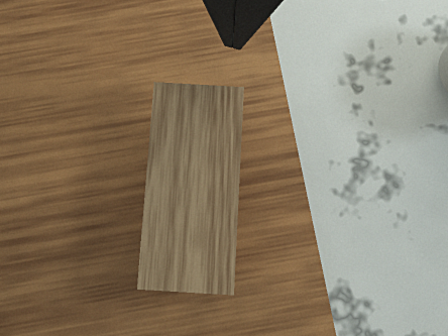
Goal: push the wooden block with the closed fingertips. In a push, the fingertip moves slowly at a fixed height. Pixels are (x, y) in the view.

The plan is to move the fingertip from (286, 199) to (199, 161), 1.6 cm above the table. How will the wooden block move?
It slides, and turns counterclockwise by about 30° (seen from above).
